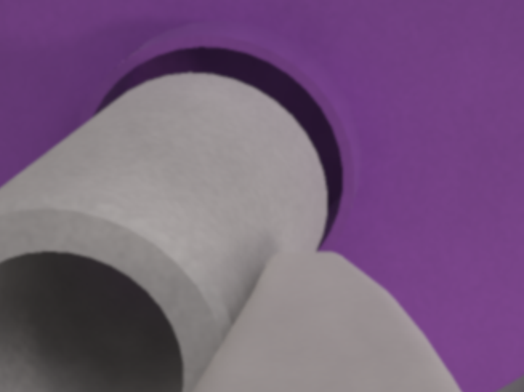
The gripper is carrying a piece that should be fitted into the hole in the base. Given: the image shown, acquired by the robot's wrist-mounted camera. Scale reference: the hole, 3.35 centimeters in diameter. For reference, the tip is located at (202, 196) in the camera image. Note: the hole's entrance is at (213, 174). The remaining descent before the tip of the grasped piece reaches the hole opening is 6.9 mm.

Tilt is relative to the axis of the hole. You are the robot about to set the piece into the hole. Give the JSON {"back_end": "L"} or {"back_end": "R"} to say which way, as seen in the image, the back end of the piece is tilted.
{"back_end": "L"}
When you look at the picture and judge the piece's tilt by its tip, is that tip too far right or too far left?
The tip is too far right.
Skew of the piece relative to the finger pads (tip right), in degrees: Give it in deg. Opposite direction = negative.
2.3
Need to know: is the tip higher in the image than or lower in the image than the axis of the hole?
Lower
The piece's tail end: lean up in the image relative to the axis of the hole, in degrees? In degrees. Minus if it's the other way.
0.4
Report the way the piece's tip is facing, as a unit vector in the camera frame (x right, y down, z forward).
[0.04, -0.30, 0.95]
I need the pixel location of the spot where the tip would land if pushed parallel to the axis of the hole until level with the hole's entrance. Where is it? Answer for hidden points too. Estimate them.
(212, 180)
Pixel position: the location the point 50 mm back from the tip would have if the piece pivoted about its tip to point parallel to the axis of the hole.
(91, 362)
